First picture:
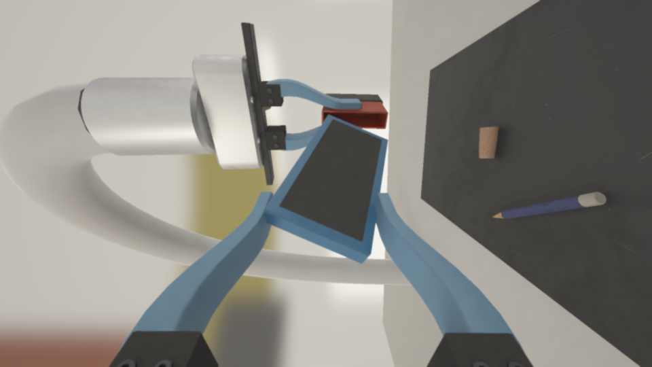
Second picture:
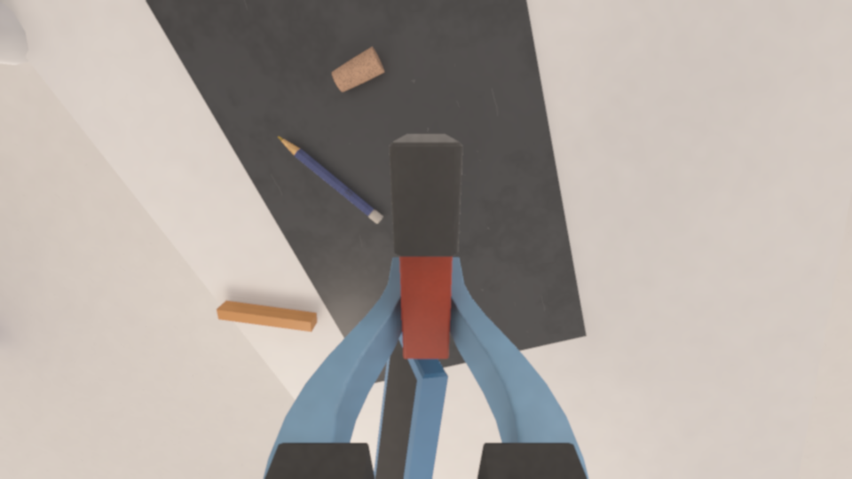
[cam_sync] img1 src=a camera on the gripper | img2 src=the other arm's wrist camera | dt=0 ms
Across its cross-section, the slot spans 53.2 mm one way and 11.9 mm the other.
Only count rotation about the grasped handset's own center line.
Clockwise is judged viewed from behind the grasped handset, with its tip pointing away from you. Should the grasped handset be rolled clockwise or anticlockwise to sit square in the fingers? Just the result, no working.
Anticlockwise
